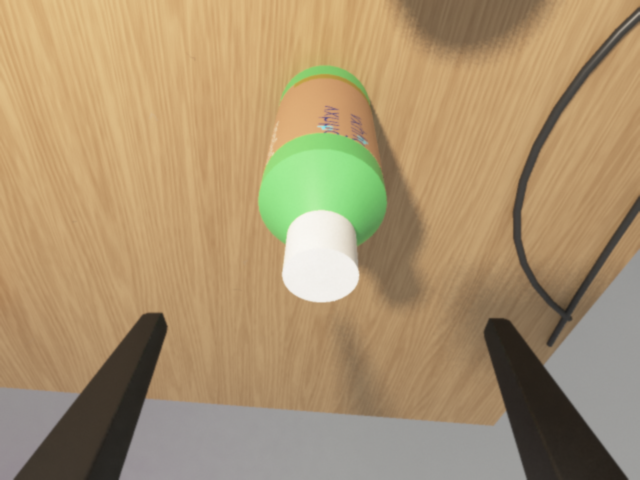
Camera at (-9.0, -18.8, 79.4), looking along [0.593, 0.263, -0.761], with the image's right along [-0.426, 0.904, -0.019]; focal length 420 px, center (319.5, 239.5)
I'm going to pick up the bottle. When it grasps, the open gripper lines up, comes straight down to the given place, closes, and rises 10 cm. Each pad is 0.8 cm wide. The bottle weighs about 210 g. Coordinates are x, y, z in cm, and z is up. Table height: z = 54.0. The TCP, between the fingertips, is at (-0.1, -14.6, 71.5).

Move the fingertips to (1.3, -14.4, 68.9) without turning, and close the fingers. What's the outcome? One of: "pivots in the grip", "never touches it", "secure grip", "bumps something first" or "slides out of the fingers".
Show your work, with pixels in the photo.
Open fingertips: (182, 286) and (444, 290)
Their height above the table: 14.9 cm
Way in: clear.
Between the pads: nothing. They close 0.4 cm short of it.
Answer: never touches it

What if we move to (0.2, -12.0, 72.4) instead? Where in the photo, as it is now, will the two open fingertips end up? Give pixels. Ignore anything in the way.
(238, 373) and (556, 378)

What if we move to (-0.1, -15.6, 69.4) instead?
(153, 262) and (443, 266)

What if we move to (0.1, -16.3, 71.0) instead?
(110, 293) and (430, 298)

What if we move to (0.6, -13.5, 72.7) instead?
(184, 376) and (511, 382)

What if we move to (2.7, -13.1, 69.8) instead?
(202, 337) and (455, 341)

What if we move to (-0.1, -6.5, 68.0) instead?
(386, 308) and (620, 312)
